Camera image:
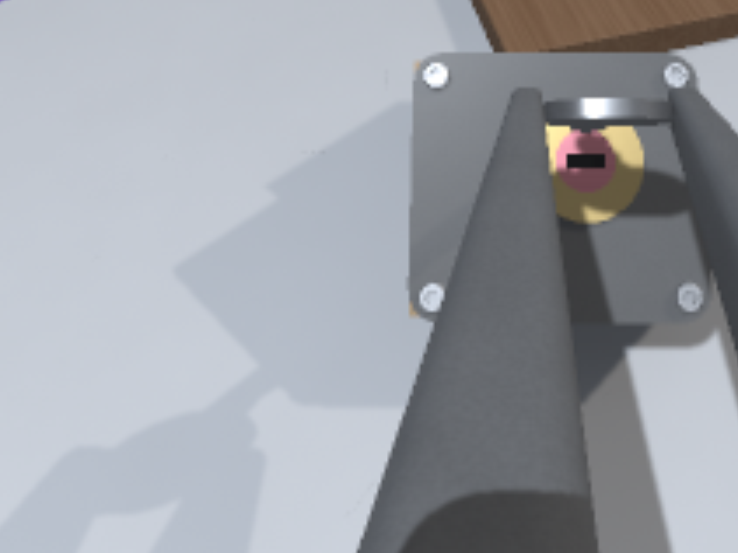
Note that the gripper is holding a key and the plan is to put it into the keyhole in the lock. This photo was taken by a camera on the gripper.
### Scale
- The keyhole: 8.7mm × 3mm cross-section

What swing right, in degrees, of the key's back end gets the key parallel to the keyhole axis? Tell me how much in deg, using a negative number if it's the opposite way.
0

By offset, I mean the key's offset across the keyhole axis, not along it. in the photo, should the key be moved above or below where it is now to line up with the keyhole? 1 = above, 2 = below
2

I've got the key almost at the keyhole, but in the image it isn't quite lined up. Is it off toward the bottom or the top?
top
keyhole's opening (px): (585, 160)
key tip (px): (585, 126)
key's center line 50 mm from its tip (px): (613, 108)
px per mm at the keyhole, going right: 4.3

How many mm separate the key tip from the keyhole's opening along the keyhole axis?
Hard to tell when looking along the axis: probably 0 to 17 mm. A look from the side would help.
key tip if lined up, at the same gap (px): (589, 159)
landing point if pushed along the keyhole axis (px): (582, 128)
